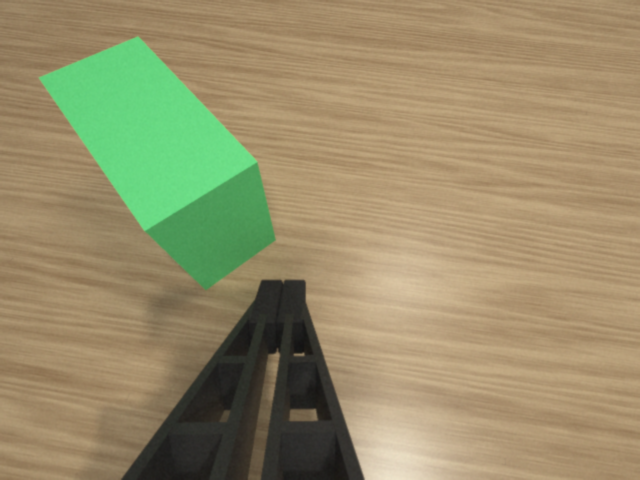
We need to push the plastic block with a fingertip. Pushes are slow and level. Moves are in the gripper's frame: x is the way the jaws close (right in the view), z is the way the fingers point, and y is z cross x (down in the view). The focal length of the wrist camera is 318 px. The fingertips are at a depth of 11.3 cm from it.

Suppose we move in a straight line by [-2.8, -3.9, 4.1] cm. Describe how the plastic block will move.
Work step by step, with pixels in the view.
The push goes from [283, 293] to [222, 166].
In the view, it goes mostly up.
The center of mass is at [173, 170]. Projected to the push's height, it's at [149, 131].
The push's line passes right of the center of mass.
Pushing up, right of the center of mass, turns it counterclockwise.
Answer: It slides, and turns counterclockwise by about 5° (seen from above).
